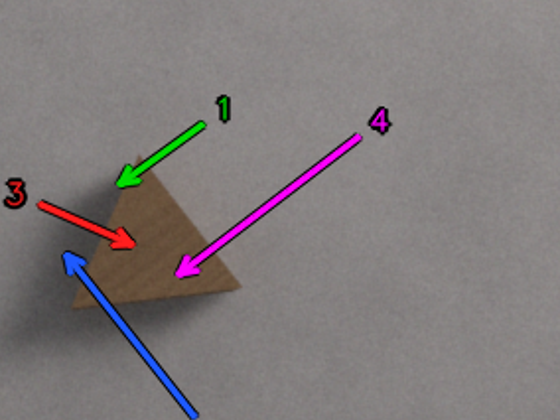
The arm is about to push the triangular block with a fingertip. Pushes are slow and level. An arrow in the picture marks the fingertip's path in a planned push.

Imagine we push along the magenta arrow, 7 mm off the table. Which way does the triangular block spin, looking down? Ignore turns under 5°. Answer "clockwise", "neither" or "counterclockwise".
clockwise
